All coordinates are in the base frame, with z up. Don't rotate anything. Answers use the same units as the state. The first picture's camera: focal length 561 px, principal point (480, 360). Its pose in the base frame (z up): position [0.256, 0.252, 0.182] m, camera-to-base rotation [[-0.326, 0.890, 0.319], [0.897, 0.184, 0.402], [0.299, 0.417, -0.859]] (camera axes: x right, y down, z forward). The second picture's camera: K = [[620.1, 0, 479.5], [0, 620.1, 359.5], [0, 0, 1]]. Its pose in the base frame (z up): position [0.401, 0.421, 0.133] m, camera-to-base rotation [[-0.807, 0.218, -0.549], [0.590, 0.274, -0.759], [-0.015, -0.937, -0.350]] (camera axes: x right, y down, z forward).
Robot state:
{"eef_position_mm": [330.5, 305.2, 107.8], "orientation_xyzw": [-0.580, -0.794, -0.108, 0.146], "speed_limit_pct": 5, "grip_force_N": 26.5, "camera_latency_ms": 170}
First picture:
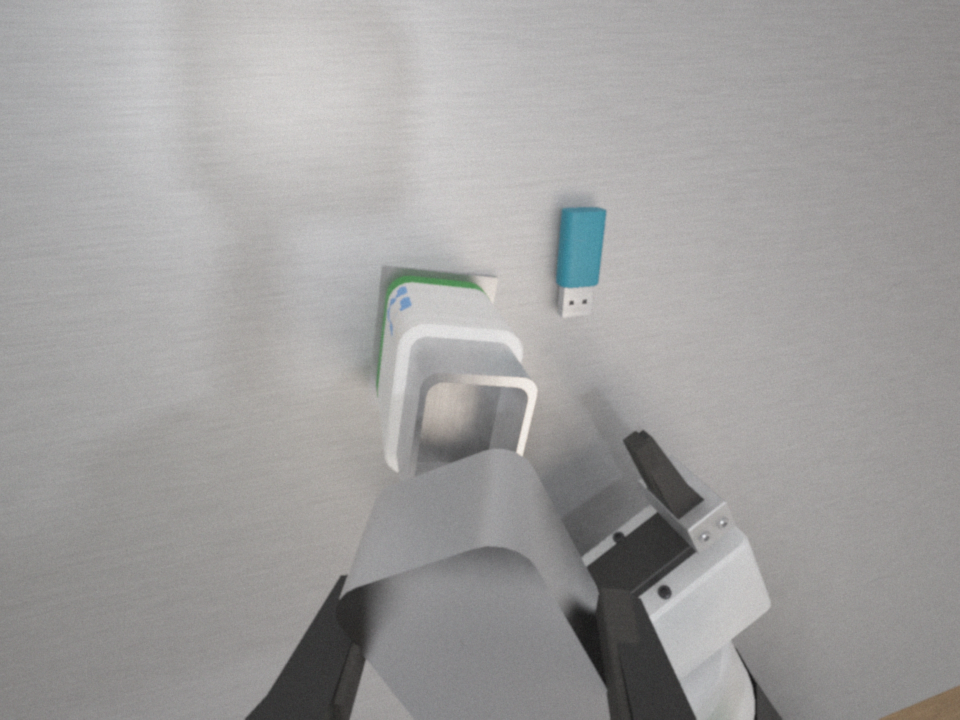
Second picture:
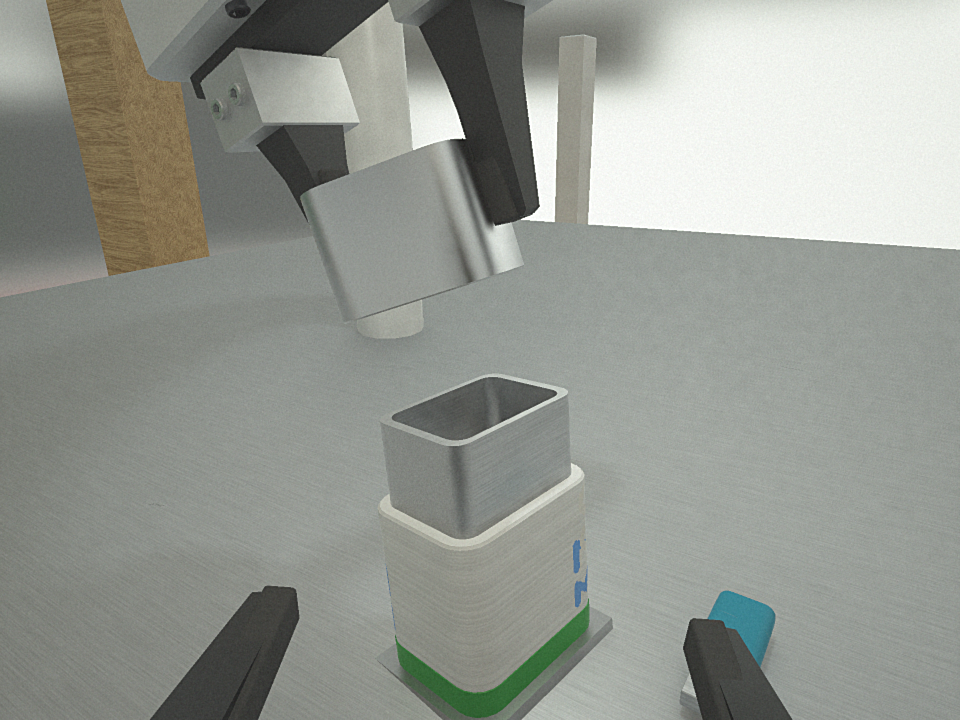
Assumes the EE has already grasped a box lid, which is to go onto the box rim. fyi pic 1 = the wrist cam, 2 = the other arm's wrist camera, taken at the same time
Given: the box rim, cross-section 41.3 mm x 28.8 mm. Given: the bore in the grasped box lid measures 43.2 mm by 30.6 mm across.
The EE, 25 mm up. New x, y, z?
[330.5, 305.2, 132.8]
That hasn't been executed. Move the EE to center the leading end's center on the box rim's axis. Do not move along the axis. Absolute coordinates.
[323.9, 304.7, 107.9]
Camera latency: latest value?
170 ms
